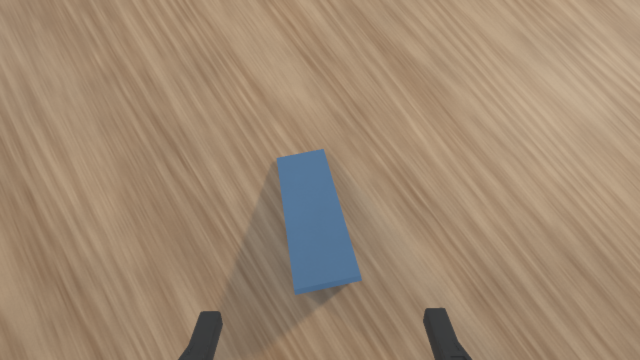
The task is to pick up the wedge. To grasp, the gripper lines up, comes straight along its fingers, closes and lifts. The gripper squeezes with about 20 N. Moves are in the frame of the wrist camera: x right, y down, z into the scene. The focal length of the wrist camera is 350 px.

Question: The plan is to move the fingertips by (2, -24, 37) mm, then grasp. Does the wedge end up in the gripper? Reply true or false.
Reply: true

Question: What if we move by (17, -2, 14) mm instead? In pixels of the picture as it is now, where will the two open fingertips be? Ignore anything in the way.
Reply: (271, 300) and (453, 297)

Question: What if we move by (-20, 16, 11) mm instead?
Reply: (181, 344) and (367, 341)
